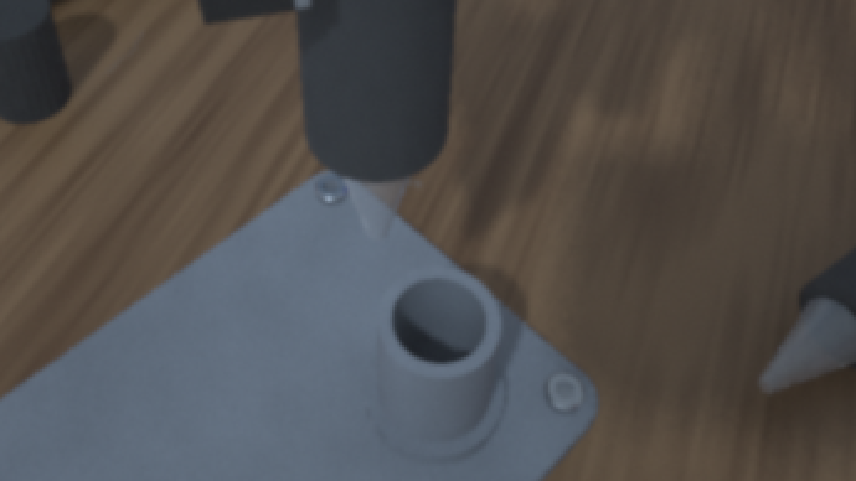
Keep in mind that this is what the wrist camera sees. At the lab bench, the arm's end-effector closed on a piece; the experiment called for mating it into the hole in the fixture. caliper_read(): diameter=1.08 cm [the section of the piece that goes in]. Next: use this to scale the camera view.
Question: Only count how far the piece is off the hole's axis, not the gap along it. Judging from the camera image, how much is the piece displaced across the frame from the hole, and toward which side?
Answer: 8.5 mm toward the left
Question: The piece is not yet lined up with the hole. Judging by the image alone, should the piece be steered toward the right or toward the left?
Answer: Toward the right
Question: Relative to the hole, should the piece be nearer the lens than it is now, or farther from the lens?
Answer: Farther
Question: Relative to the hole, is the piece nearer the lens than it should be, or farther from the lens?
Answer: Nearer
